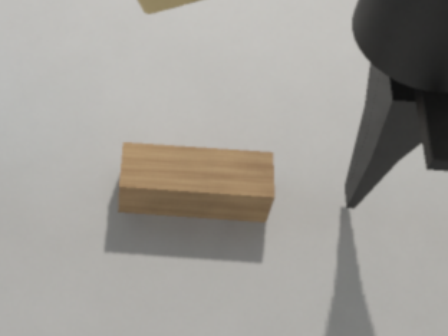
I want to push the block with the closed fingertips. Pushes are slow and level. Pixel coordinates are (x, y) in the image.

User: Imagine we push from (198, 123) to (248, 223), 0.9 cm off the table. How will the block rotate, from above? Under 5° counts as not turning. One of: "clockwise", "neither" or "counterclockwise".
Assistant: clockwise
